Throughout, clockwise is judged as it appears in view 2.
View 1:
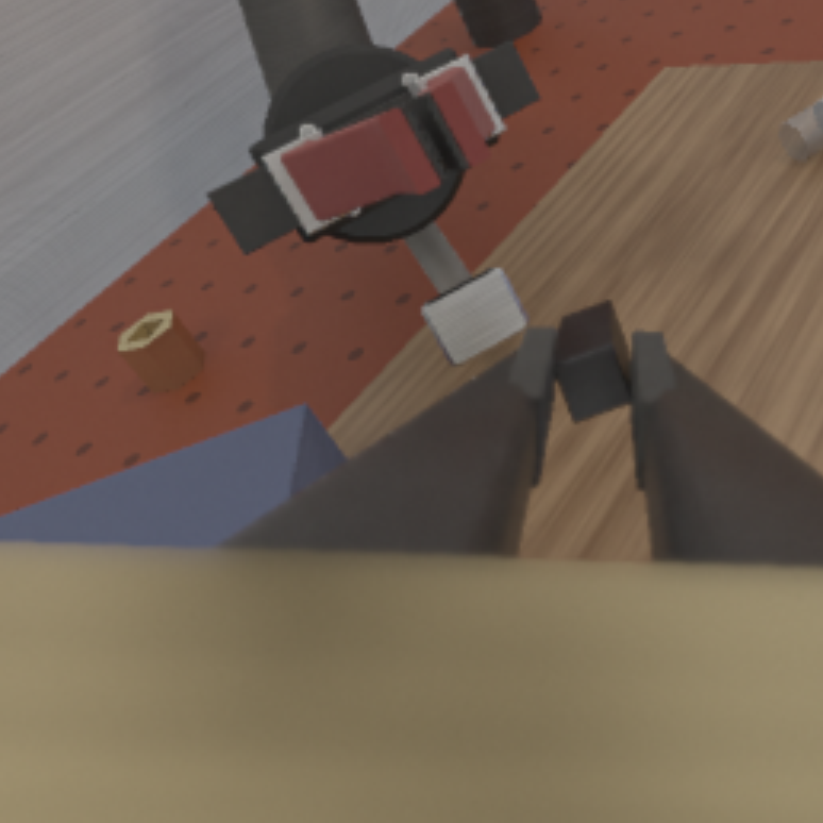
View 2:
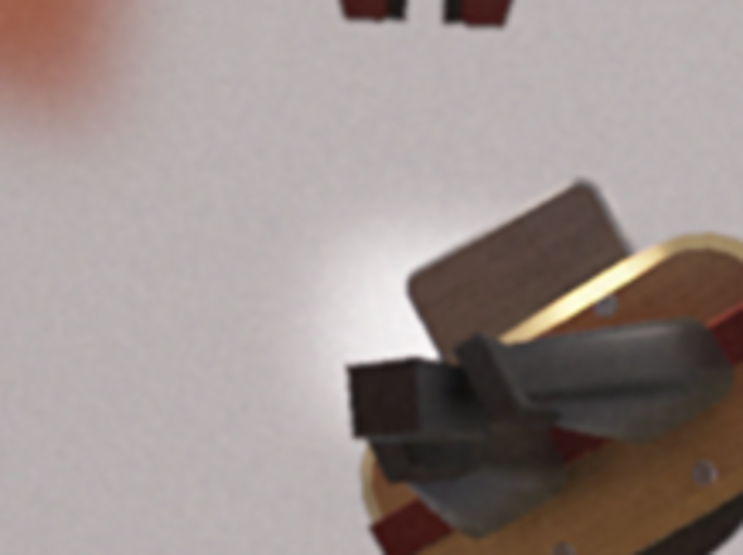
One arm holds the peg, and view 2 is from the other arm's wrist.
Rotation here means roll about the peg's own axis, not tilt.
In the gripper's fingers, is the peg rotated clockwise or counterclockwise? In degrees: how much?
clockwise, 23°
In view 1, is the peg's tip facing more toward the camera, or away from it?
away
